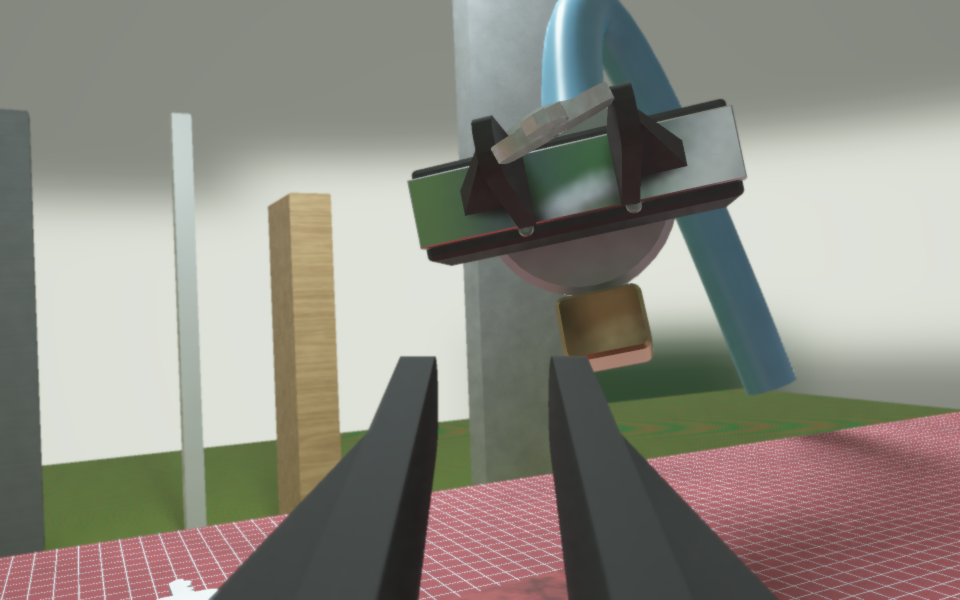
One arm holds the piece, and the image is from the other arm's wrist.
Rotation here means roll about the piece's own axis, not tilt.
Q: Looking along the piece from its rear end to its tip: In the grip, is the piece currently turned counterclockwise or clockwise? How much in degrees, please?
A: Clockwise, 16.7°
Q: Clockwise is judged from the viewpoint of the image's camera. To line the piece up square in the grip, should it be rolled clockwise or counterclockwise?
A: Clockwise
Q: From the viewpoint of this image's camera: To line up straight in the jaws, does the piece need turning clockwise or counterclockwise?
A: Clockwise
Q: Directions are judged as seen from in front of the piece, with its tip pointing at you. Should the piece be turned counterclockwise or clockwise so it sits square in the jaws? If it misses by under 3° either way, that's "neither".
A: Clockwise
